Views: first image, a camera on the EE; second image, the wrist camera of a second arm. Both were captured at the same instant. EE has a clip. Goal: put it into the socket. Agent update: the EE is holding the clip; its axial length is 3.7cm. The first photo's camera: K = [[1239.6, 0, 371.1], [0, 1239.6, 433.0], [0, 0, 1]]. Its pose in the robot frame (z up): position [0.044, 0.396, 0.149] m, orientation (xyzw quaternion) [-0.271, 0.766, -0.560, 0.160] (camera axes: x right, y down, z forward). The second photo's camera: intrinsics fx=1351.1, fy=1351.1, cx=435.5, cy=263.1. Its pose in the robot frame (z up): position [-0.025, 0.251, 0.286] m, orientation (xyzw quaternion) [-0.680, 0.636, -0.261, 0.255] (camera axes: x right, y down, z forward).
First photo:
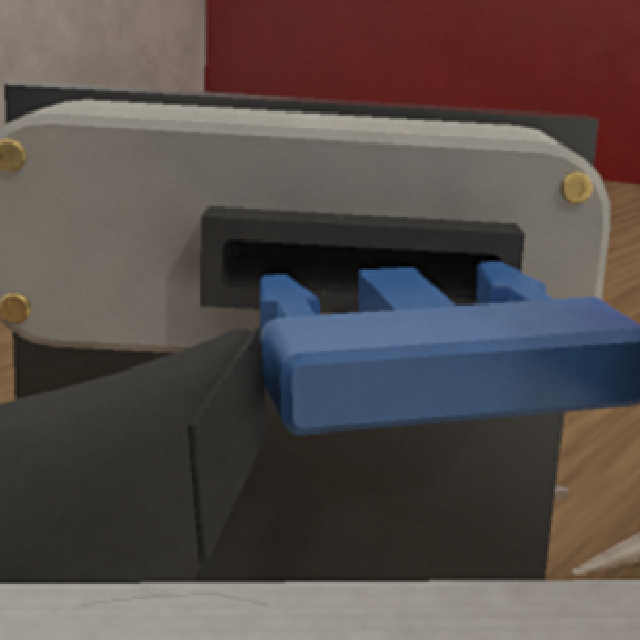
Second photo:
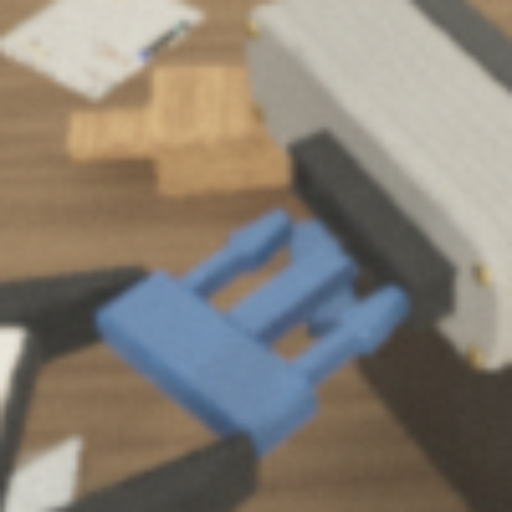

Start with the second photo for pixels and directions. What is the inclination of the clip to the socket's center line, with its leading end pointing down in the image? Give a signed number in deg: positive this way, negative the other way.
-11
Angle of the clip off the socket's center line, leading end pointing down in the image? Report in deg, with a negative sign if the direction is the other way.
-11
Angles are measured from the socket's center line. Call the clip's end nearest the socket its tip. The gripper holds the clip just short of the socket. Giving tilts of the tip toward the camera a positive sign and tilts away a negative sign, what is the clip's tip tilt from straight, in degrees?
-7°
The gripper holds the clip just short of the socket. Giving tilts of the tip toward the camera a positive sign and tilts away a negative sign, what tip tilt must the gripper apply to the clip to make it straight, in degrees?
+7°
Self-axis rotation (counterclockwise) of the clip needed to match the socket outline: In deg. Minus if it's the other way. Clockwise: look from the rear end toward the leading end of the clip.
-4
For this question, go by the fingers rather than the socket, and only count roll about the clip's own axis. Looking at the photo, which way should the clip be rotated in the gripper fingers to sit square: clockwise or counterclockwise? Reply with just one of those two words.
counterclockwise
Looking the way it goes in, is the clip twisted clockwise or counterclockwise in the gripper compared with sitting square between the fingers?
It's twisted clockwise in the gripper.
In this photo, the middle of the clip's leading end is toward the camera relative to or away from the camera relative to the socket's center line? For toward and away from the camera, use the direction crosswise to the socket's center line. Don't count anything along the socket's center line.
Toward
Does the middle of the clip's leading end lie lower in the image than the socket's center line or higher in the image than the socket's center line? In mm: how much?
Lower, 3.3 mm
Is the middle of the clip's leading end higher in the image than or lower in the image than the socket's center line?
Lower
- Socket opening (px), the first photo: (361, 270)
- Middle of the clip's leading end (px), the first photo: (385, 289)
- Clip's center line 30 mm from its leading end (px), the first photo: (455, 360)
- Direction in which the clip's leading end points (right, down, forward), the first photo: [-0.23, -0.35, 0.91]
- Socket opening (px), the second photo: (349, 235)
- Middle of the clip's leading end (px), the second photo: (340, 260)
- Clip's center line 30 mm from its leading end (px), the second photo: (206, 361)
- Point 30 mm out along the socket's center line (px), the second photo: (193, 307)
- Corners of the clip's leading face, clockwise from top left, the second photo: (278, 208), (405, 293), (407, 315), (281, 229)
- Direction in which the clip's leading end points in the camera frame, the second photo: [0.68, -0.54, 0.49]
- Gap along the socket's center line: 3.5 mm
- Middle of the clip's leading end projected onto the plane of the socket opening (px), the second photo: (358, 252)
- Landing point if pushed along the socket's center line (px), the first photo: (384, 283)
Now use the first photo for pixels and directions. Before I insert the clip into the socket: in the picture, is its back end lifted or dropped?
Dropped
